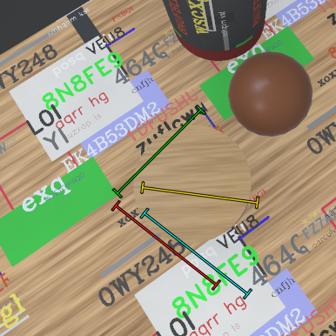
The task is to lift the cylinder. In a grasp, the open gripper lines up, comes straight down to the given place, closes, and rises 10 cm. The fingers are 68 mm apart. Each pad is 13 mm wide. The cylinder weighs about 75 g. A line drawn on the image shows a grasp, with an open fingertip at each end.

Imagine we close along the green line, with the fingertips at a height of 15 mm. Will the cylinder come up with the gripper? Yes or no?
No
